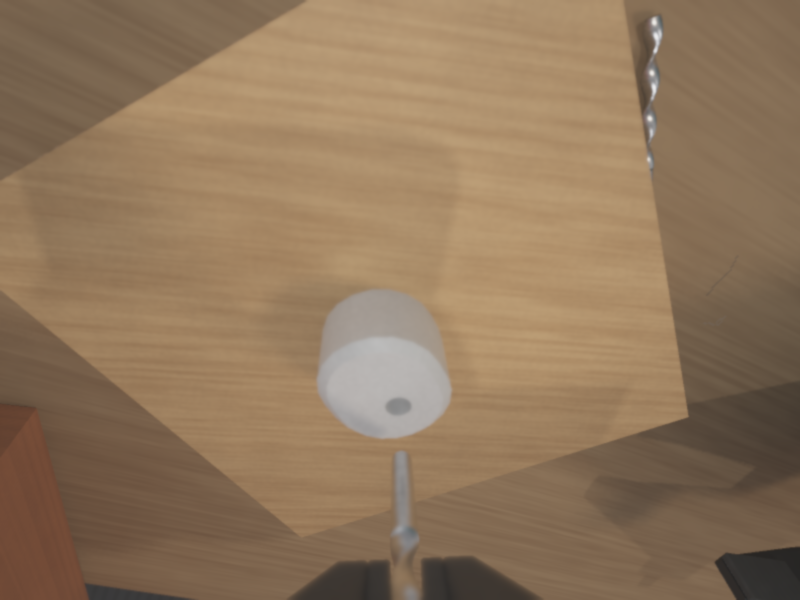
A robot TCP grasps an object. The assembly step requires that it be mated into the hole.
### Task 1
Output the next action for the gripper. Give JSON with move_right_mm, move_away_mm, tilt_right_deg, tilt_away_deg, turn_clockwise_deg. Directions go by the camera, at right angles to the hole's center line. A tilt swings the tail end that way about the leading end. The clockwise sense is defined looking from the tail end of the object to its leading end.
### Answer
{"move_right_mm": 0.0, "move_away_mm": -7.2, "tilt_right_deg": 1, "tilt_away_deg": 32, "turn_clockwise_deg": 0}
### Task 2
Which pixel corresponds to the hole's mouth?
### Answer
(398,406)
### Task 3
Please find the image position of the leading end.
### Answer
(401,460)
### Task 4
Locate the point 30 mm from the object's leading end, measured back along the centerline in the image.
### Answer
(406,591)
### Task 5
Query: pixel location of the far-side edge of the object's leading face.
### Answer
(402,469)
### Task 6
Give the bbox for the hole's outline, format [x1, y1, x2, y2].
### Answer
[385, 397, 411, 415]
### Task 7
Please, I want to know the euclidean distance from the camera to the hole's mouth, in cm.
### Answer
7.6 cm
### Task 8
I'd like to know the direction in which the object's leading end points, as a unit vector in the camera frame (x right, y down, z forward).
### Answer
[-0.01, -0.08, 1.00]
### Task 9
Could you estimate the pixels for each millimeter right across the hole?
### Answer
6.4
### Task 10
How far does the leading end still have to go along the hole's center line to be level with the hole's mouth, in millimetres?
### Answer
4.6 mm
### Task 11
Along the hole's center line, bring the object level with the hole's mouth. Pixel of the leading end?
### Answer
(400,436)
